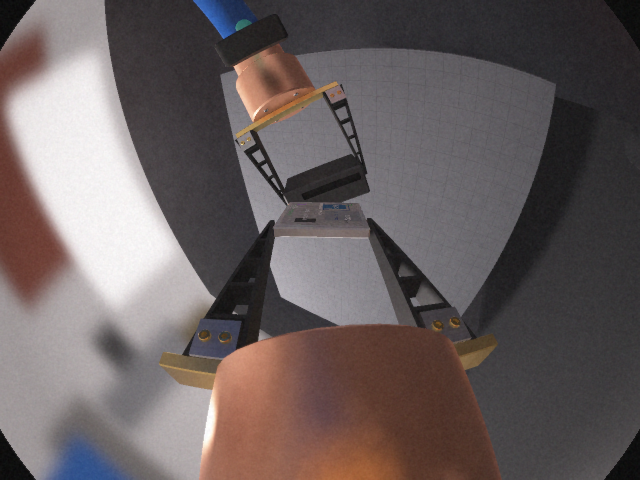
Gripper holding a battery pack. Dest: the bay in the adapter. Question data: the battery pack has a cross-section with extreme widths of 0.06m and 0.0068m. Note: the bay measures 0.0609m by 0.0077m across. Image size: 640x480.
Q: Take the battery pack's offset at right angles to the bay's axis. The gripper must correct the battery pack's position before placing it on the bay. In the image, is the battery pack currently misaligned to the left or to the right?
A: To the left

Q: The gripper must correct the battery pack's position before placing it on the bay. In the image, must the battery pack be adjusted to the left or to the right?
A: To the right

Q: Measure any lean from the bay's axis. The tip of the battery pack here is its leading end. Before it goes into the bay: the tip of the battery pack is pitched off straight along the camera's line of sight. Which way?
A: Away from the lens

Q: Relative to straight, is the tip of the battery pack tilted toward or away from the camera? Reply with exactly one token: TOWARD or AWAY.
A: AWAY

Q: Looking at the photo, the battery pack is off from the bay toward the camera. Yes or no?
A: No

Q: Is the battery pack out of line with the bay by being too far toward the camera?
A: No

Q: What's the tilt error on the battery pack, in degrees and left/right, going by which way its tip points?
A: 3° right

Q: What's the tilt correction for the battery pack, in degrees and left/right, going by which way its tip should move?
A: 3° left

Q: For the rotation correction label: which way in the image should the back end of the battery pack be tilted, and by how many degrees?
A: Right, 3°

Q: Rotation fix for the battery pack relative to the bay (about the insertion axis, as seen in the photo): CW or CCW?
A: CCW
